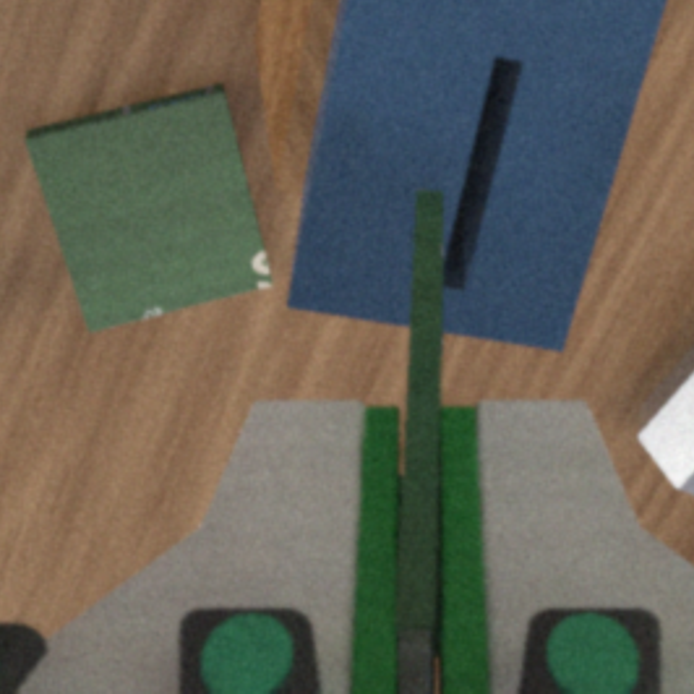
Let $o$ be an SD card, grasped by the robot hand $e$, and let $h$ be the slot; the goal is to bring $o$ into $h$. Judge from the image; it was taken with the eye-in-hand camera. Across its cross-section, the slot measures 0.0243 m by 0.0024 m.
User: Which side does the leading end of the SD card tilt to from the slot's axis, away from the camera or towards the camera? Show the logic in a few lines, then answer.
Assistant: Leading end at (429,301)
20 mm back along its center line: (422,550)
If it were straight, that would be at (428,528)
The difference has a component of 23.1 px away from the camera
At about 11.2 px/mm, that's 23.1 / 11.2 = 2.1 mm
Its tail end leans asin(2.1 / 20) = 6° that way, so its leading end points towards the camera
Final answer: Towards

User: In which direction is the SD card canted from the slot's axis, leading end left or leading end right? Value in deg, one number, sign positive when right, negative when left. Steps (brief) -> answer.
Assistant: Leading end at (429,301)
20 mm back along its center line: (422,550)
If it were straight, that would be at (428,528)
The difference has a component of 7.1 px left
At about 15.33 px/mm, that's 7.1 / 15.33 = 0.5 mm
Its tail end leans asin(0.5 / 20) = 1° that way, so its leading end points right
Final answer: 1

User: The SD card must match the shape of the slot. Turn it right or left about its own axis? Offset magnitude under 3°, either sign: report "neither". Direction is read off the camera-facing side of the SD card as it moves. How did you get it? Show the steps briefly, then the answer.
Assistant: Across its leading end, its midline runs from (416,301) to (443,302)
Matched to the slot, that would run from (416,299) to (443,304)
So it's rolled about 11° left
Final answer: Right

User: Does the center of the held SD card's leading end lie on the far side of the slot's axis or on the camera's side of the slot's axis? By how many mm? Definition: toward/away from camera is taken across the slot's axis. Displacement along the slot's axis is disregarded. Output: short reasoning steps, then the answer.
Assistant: Leading end at (429,301), slot at (479,177)
Gap along the axis ≈ 11.0 mm
Pushed straight in, it lands at (430,208)
Its miss has a component of 29.9 px away from the camera
Scale that way ≈ 9.53 px/mm
Offset = 29.9 / 9.53 = 3.1 mm
Final answer: 3.1 mm to the far side
